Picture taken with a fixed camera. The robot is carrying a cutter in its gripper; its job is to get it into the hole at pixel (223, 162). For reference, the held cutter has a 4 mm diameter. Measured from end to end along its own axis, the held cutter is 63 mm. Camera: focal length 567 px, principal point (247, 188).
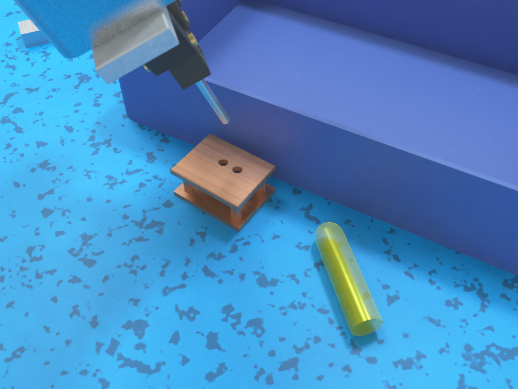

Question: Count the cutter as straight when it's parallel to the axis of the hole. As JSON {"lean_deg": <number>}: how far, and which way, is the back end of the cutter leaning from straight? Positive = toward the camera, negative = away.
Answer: {"lean_deg": 4}
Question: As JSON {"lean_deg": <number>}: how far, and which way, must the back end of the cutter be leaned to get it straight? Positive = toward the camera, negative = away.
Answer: {"lean_deg": -4}
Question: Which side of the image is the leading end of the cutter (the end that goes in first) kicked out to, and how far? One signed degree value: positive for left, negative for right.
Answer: -22°
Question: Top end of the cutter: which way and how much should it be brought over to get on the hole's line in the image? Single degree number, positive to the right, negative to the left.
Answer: 22°
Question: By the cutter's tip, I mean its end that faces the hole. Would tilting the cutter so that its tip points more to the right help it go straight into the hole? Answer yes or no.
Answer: no
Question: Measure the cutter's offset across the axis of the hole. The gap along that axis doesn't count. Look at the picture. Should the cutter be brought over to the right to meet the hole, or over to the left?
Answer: left
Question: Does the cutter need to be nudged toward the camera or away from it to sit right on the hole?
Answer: Toward it
